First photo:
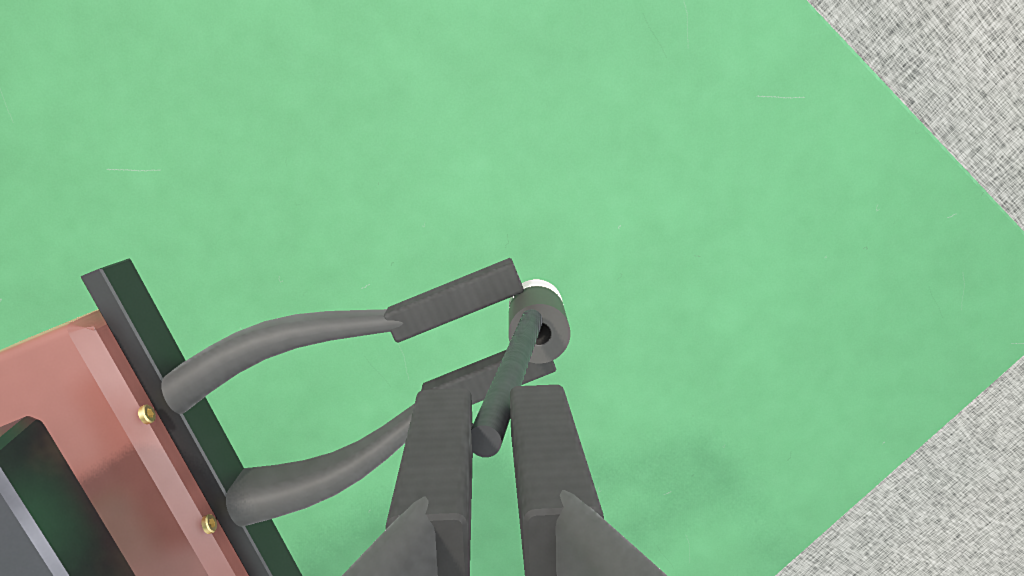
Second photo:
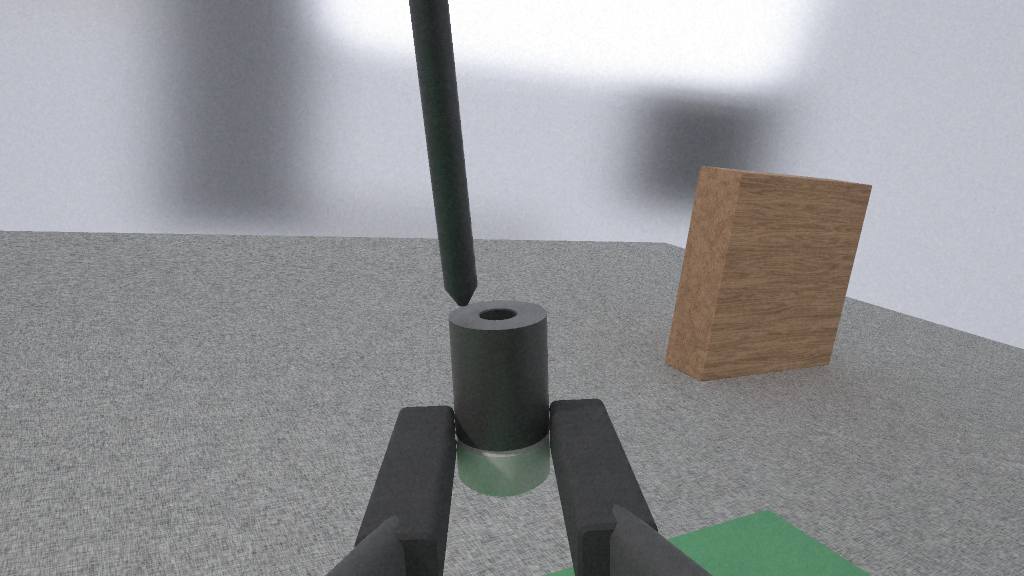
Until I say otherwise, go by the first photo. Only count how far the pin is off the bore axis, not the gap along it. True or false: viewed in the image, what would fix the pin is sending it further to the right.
True
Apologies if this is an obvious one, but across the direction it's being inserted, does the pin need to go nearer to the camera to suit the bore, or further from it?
further
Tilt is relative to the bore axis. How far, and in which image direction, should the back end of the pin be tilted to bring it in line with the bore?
8° to the right
